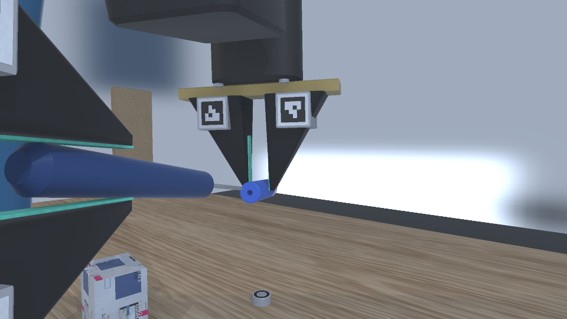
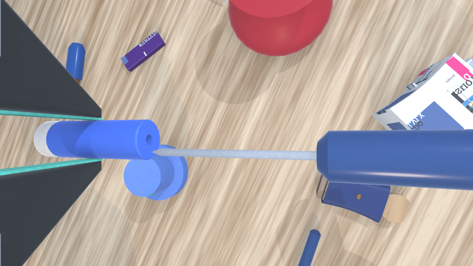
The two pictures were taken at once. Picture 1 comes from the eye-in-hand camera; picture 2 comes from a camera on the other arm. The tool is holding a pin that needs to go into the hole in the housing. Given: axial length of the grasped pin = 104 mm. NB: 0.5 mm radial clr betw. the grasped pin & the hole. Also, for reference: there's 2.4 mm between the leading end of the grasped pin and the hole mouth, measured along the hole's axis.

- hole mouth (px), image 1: x=249, y=192
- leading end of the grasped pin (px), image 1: x=242, y=188
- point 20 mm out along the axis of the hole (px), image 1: x=233, y=196
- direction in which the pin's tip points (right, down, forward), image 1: [0.22, 0.12, 0.97]
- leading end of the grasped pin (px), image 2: x=152, y=151
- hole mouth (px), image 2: x=149, y=139
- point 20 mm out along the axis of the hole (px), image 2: x=222, y=140
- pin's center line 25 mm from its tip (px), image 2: x=247, y=154
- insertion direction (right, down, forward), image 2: [-0.96, 0.00, 0.28]
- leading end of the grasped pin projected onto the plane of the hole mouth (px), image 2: x=144, y=151
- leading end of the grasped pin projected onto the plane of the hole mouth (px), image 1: x=244, y=188
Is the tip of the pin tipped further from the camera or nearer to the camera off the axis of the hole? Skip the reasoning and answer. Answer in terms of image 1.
further
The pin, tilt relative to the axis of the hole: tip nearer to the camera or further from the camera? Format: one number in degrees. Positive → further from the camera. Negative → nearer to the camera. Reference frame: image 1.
2
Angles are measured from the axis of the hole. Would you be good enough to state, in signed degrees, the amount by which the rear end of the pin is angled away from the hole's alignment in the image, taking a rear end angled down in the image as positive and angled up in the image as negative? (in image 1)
-6°
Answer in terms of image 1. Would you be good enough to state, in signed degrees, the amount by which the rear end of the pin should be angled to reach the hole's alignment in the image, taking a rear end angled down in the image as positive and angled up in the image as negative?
+6°
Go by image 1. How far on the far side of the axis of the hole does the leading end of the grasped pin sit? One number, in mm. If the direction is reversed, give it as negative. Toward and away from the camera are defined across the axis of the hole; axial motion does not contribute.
2
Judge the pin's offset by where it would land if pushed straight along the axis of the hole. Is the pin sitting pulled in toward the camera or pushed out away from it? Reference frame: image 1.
Pushed out away from the camera, 2 mm.
